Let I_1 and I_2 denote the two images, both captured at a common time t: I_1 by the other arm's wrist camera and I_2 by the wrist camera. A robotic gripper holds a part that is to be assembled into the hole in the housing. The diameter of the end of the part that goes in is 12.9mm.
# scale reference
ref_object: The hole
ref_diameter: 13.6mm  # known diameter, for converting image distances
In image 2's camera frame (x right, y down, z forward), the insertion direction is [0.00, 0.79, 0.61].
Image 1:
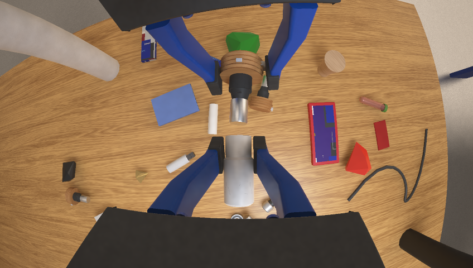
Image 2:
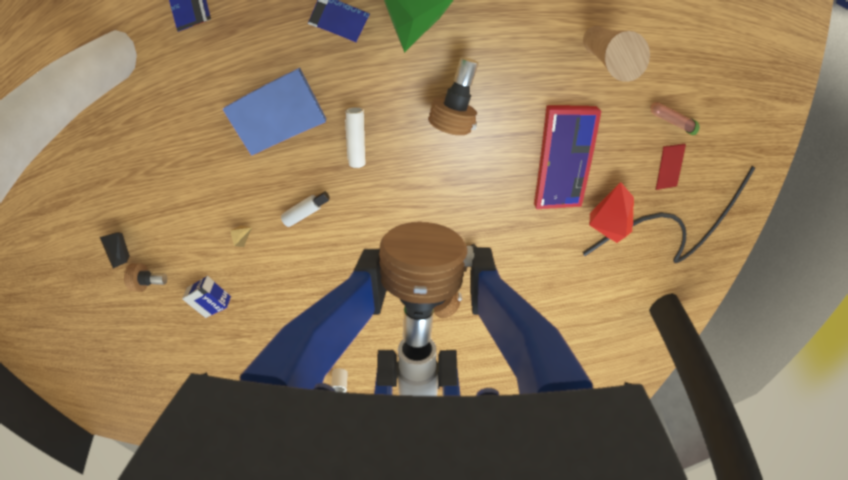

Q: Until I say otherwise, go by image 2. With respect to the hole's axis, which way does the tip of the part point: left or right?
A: Left

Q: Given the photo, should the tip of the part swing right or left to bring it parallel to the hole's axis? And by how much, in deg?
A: Right, 4°

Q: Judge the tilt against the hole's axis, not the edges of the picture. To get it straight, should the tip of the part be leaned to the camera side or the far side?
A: Lean it 5° to the far side.

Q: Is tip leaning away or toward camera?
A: toward
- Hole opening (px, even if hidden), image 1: (238, 135)
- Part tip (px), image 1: (238, 123)
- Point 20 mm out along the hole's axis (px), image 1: (238, 108)
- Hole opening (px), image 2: (417, 348)
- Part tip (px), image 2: (416, 336)
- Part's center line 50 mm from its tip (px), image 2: (423, 244)
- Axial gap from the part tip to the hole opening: 9 mm
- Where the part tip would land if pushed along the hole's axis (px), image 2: (417, 348)
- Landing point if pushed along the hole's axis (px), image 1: (238, 135)
